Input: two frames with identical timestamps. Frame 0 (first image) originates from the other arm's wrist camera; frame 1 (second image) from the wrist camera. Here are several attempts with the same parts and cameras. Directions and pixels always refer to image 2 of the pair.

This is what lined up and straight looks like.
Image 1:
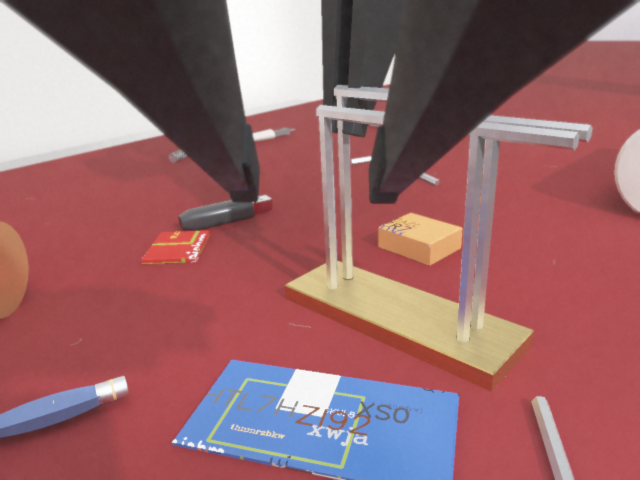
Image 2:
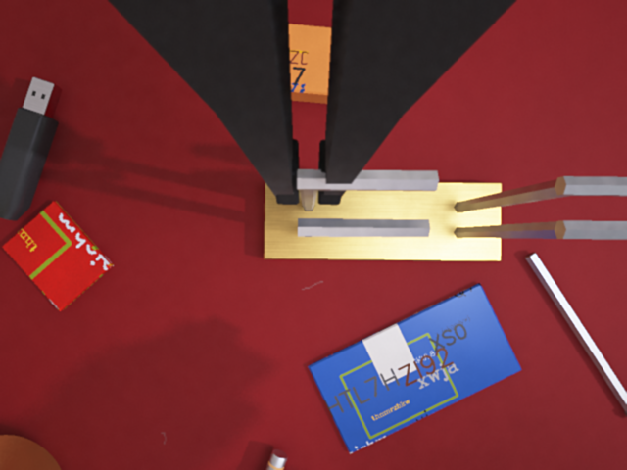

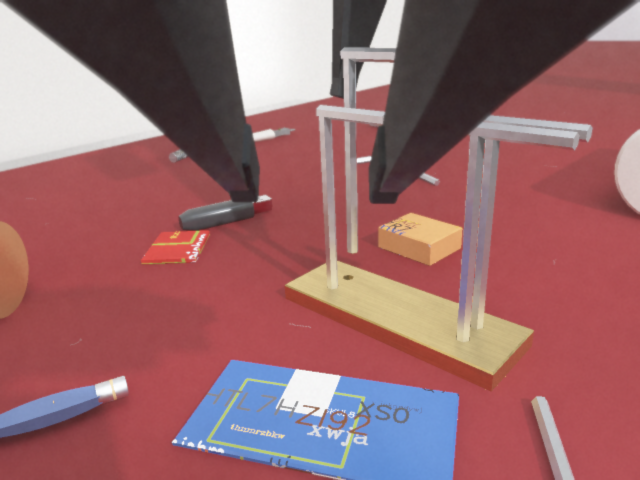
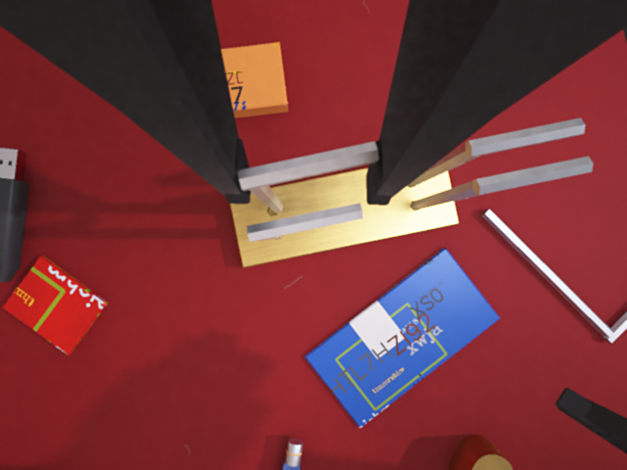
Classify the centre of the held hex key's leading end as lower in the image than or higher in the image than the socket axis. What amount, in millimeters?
0.5 mm higher
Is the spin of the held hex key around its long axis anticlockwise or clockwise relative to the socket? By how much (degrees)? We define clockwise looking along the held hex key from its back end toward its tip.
1° anticlockwise
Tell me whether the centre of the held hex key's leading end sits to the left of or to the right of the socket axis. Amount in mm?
2.7 mm right
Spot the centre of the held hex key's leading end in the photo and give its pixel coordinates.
[277, 207]
